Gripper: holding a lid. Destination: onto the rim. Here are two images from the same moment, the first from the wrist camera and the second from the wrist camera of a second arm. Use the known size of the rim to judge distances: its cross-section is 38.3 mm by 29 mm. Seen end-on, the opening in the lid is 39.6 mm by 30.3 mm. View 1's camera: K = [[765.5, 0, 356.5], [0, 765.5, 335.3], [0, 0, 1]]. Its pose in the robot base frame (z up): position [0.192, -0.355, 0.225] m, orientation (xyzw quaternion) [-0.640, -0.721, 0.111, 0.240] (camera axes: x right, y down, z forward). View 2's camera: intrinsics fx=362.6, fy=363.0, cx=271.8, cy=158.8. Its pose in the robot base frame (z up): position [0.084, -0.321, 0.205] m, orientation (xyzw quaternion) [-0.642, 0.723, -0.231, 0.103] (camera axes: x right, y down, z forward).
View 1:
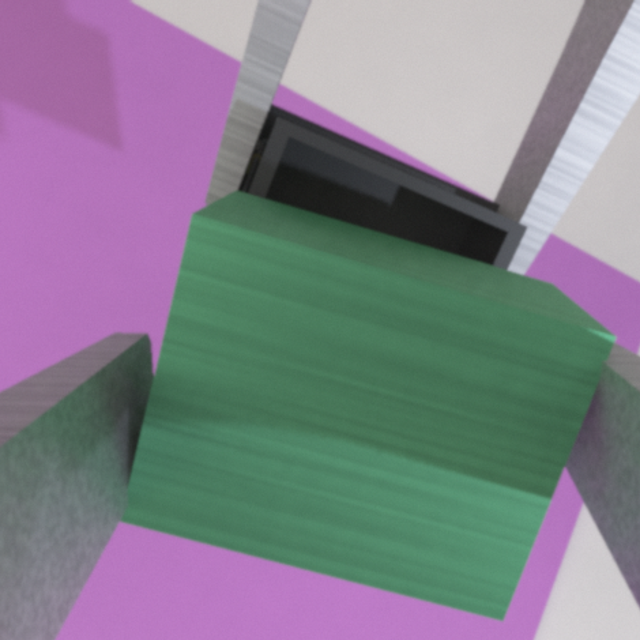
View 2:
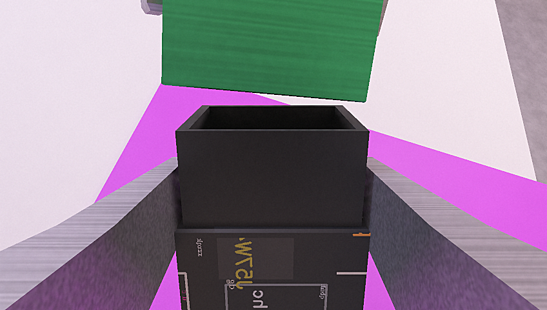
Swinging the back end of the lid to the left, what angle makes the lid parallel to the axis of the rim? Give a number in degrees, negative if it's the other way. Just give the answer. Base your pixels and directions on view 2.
6

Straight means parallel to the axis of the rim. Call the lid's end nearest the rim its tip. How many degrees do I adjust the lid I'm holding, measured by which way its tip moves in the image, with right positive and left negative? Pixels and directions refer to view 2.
6°

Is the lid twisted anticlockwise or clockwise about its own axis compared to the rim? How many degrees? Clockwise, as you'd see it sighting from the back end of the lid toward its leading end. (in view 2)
7 degrees anticlockwise

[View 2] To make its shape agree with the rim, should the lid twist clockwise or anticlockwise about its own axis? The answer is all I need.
Clockwise

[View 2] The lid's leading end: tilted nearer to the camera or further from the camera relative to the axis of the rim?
Nearer

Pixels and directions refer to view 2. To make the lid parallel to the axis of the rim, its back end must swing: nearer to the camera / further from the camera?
Nearer

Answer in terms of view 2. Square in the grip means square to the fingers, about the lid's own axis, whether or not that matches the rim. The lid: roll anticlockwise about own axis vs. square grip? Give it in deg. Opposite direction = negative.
-16

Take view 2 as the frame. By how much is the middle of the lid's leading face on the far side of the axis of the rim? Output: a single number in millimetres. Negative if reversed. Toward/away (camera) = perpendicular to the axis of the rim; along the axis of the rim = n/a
10.9

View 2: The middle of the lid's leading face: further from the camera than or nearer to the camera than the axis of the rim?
Further

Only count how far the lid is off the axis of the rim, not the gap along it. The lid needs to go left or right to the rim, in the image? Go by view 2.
Right

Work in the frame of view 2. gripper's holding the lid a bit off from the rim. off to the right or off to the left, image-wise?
to the left

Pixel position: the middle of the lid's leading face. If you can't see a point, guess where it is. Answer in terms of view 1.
(359, 356)

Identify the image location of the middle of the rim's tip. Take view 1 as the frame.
(365, 269)

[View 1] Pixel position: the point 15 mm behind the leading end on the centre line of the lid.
(359, 393)

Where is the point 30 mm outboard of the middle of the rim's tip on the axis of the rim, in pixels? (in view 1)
(398, 323)

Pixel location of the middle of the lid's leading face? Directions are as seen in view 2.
(260, 86)

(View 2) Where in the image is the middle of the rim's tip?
(272, 116)

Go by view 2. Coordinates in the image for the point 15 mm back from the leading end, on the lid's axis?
(265, 24)

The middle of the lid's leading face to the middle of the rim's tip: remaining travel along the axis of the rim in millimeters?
5.5 mm

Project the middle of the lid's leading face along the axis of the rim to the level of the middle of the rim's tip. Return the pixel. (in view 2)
(260, 107)

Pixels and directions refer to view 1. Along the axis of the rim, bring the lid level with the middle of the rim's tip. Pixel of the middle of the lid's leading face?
(355, 345)

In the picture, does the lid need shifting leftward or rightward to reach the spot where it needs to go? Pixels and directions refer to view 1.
It needs shifting rightward.

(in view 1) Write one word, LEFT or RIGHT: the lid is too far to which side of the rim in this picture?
LEFT

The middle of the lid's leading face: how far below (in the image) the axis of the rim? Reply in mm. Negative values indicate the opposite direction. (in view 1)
11.2

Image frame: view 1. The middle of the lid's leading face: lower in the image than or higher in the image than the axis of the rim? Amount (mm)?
11.2 mm lower
